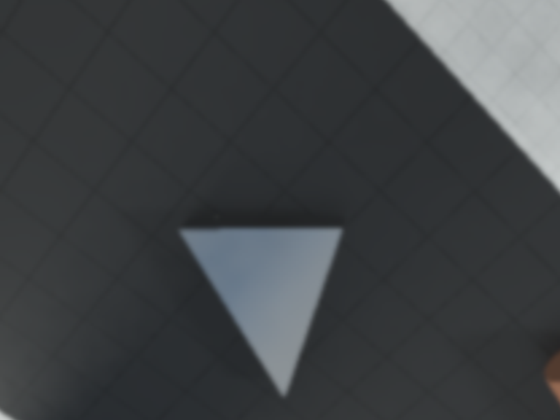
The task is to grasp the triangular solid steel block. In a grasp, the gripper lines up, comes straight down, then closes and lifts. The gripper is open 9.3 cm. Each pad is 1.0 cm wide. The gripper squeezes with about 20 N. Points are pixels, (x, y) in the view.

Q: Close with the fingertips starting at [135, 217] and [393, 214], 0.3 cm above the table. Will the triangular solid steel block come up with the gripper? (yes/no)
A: yes
